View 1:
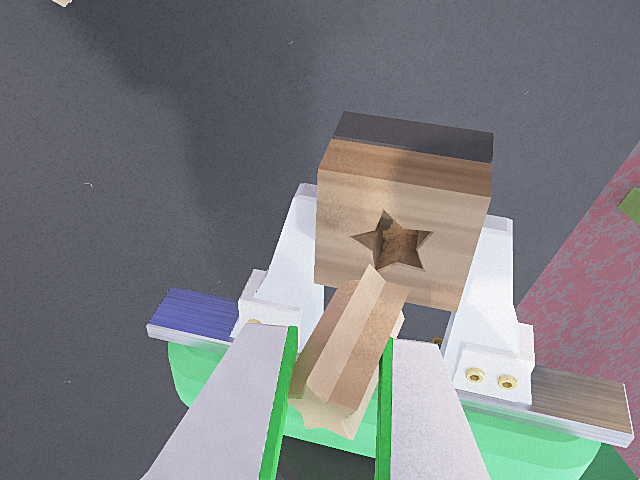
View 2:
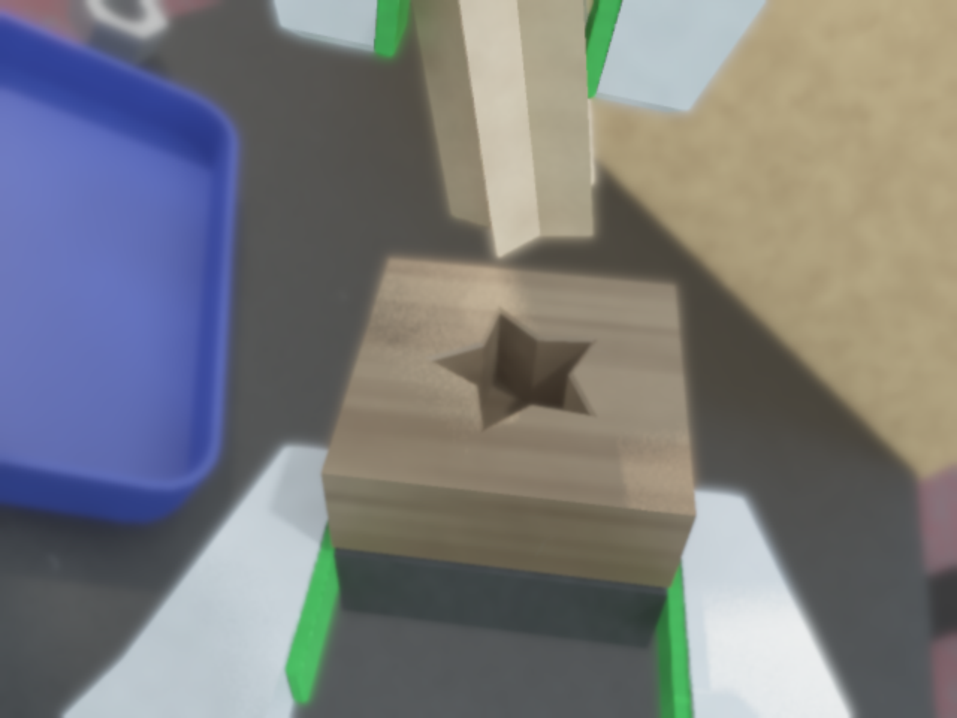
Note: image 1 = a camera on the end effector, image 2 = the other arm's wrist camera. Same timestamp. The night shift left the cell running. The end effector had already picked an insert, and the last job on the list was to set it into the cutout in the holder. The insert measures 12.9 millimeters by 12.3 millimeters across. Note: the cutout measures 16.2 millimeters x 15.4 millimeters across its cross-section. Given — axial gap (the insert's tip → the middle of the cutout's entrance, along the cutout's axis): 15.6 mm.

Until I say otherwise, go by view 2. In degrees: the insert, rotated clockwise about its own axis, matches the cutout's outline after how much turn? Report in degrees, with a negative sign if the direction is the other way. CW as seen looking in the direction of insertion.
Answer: 0
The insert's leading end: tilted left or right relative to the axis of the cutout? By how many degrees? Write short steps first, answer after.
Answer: Leading end at [529, 215]
10 mm back along its center line: [517, 105]
If it were straight, that would be at [539, 105]
The difference has a component of 21.7 px left
At about 13.07 px/mm, that's 21.7 / 13.07 = 1.7 mm
Its back end leans asin(1.7 / 10) = 10° that way, so its leading end points right
=> right, 10°
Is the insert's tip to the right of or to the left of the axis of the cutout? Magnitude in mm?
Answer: left, 0.4 mm
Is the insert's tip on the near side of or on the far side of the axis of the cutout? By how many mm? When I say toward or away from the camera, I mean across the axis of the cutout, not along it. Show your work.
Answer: View 2: leading end at [529, 215], cutout at [519, 367]
View 1: leading end at [378, 292], cutout at [392, 245]
Let g be the gap along the axis, d the offset away from view 2's camera, and s the offset to the right in view 2
s ≈ -0.4 mm
In view 2 it looks 12.9 mm out along the axis: 0.72 g + 0.7 d = 12.9
In view 1 it looks 8.5 mm out along the axis: 0.66 g - 0.75 d - 0.05 s = 8.5
Solving: g = 15.6 mm, d = 2.4 mm
=> far side, 2.4 mm
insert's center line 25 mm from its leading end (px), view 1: [321, 406]
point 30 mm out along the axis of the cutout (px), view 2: [548, 63]
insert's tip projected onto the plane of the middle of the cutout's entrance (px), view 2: [517, 349]
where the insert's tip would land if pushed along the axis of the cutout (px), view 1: [391, 235]
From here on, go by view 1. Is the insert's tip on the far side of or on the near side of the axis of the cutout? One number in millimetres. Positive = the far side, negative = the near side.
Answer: -2.4
